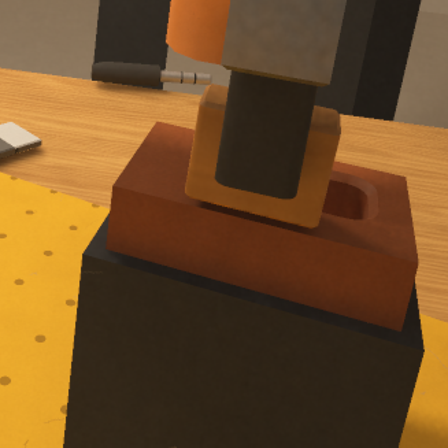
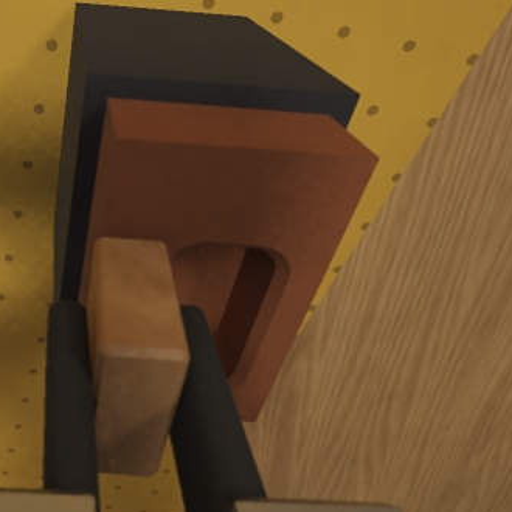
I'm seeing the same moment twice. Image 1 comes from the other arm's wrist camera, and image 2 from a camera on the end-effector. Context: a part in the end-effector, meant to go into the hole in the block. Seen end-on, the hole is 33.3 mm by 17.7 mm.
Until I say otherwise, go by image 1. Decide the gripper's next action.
Tilt the part's back end 3 degrees away from the camera, pivoting on its leading end. Turn it 2 degrees clockwise, as seen from its back end. Move the part 7.1 mm right and 16.0 mm away from the camera. Then push it straight in.
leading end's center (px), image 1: (251, 200)
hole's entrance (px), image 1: (290, 181)
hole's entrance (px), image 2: (206, 328)
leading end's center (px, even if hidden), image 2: (121, 299)
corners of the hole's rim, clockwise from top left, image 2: (175, 248), (287, 256), (231, 393), (139, 387)
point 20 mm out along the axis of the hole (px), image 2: (243, 437)
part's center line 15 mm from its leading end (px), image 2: (127, 379)
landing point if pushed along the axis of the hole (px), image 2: (119, 292)
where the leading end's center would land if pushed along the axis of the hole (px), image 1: (250, 208)
